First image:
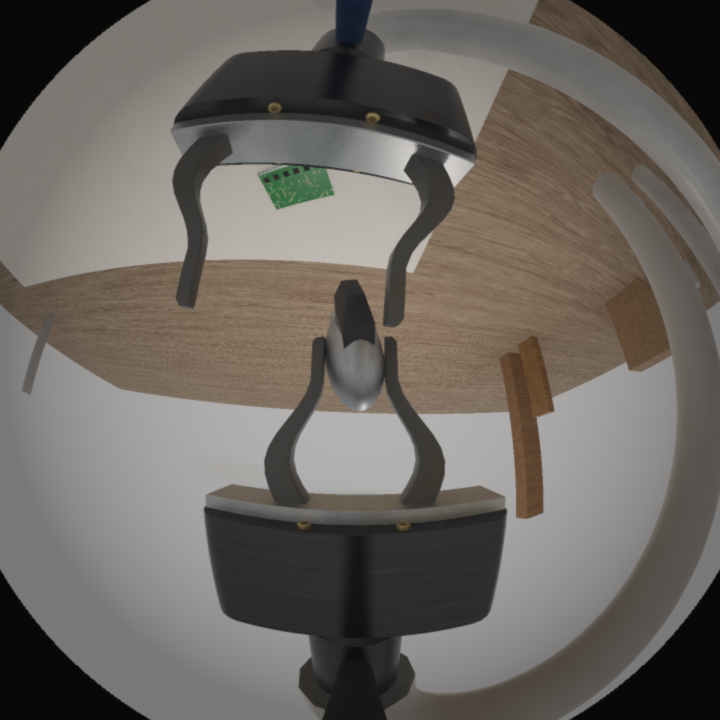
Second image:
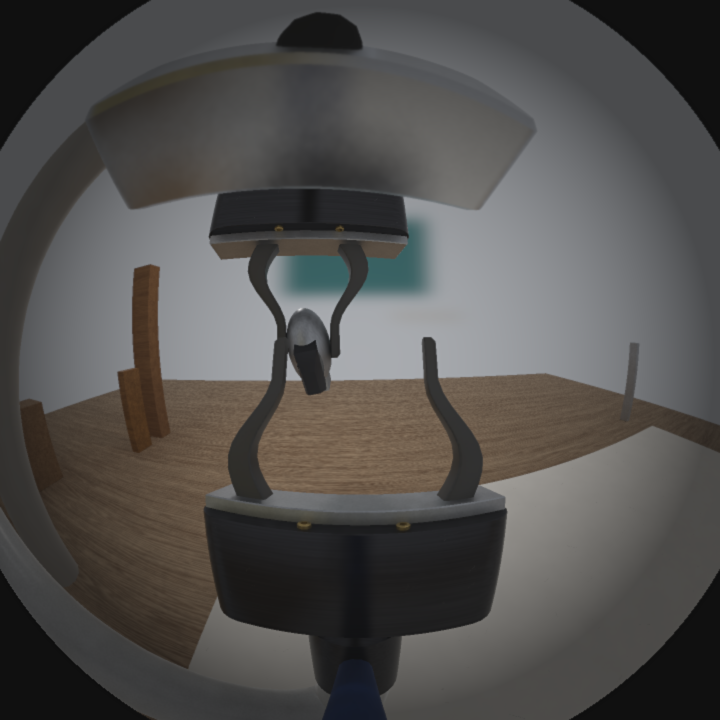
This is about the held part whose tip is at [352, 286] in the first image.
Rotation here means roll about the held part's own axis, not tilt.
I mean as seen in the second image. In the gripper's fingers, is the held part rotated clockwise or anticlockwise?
anticlockwise

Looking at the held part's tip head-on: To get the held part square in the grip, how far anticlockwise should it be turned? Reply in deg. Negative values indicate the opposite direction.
-12

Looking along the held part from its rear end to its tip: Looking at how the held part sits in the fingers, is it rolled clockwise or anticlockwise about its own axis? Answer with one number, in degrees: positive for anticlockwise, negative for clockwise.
-12
